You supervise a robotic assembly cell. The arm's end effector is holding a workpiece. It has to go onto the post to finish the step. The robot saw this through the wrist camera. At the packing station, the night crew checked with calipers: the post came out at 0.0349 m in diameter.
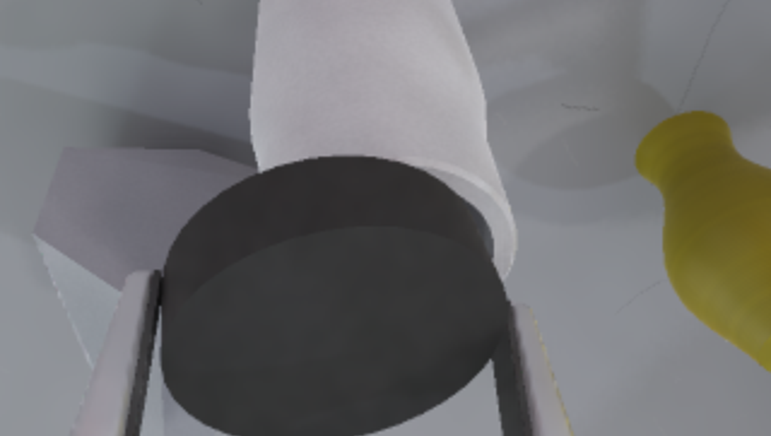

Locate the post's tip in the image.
(386, 262)

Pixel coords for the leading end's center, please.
(324, 276)

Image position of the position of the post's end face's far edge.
(389, 339)

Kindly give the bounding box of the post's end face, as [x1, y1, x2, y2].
[259, 164, 511, 340]

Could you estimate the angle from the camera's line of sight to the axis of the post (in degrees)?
47°

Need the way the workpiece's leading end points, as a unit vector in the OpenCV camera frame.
[-0.17, -0.64, 0.75]

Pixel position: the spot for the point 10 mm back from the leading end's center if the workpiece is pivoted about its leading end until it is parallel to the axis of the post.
(326, 340)

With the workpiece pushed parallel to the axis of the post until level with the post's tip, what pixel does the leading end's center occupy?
(323, 260)

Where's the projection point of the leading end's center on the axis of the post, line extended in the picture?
(388, 277)

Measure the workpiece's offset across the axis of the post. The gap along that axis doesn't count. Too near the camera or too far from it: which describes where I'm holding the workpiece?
Too near the camera.

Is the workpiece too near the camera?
Yes

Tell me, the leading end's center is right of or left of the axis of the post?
Left

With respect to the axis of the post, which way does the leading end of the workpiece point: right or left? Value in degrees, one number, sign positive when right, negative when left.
-7
